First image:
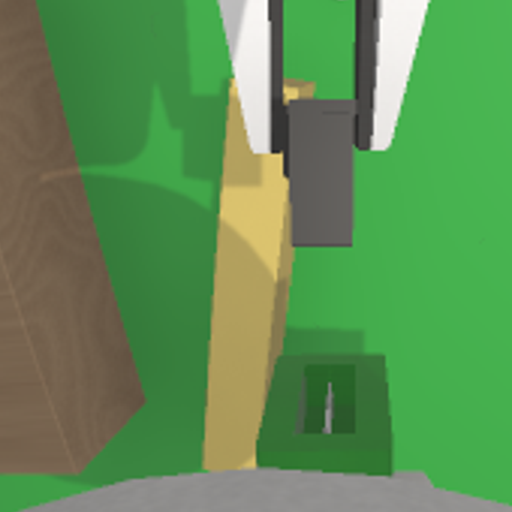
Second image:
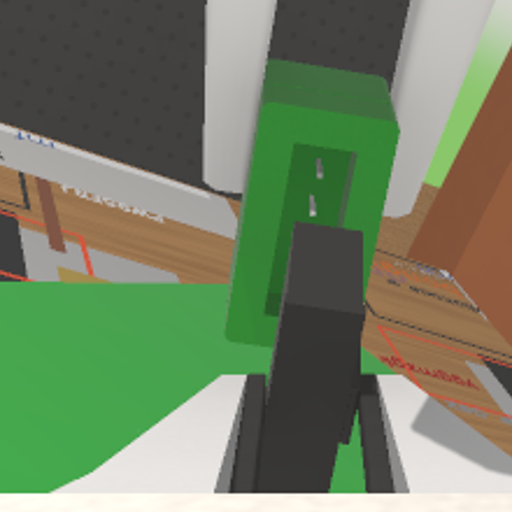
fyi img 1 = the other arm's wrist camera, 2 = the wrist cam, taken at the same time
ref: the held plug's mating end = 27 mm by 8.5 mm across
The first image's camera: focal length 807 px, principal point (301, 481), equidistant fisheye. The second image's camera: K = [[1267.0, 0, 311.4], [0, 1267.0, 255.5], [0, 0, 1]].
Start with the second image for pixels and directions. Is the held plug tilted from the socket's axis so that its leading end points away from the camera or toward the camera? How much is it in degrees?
Toward, 6.3°
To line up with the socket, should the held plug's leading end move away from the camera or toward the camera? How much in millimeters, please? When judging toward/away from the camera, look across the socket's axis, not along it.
0.0 mm
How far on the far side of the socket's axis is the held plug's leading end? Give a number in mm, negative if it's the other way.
0.0
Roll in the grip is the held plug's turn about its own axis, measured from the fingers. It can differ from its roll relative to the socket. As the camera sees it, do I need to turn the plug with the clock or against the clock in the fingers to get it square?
against
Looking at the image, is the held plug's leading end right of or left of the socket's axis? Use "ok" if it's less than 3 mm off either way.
ok
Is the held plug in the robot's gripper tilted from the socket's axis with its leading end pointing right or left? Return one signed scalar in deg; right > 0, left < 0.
3.8
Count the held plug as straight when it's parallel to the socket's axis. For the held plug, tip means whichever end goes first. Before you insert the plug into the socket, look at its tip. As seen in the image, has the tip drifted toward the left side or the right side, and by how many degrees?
The right side, 3.8 degrees
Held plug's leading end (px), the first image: (323, 237)
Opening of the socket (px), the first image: (327, 396)
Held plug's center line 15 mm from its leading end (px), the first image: (323, 139)
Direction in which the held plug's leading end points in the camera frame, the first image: [0.00, 0.92, 0.39]
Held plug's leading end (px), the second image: (312, 316)
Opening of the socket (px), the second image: (309, 235)
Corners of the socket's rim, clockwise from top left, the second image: (294, 142), (357, 152), (323, 323), (263, 314)
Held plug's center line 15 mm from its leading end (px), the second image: (307, 385)
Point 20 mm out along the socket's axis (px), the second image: (312, 294)
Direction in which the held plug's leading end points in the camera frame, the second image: [0.04, -0.50, 0.86]
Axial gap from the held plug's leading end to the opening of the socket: 26.5 mm
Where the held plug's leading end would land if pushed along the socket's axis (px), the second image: (308, 235)
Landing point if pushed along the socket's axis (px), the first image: (328, 396)
